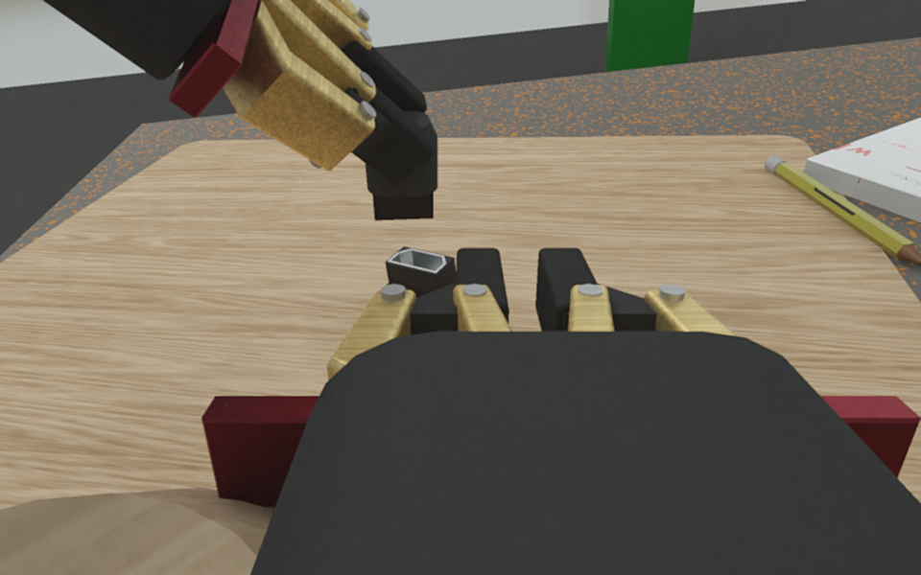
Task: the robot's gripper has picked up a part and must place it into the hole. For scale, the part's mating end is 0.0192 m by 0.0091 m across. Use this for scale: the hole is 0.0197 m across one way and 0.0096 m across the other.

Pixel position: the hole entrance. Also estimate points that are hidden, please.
[419, 259]
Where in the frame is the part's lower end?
[403, 212]
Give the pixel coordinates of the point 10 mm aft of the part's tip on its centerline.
[402, 186]
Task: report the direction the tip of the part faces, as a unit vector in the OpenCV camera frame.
[-0.02, 0.75, 0.66]
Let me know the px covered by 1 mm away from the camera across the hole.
1.4
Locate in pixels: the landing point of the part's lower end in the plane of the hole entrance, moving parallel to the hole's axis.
[413, 277]
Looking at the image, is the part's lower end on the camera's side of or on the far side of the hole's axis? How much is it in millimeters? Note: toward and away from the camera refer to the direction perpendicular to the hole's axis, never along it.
camera's side, 11.4 mm
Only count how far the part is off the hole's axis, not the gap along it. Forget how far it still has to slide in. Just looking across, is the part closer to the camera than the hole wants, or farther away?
closer
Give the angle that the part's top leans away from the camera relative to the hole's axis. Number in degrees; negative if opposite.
-8
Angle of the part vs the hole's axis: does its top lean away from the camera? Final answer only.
no
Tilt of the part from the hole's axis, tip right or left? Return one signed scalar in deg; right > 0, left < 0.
-5
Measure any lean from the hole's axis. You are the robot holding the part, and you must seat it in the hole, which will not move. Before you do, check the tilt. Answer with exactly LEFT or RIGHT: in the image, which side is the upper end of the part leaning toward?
RIGHT
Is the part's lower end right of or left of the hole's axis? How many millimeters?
left, 3.0 mm
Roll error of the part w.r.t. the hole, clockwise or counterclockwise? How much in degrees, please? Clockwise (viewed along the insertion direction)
counterclockwise, 35 degrees
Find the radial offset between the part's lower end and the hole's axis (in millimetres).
11.8 mm
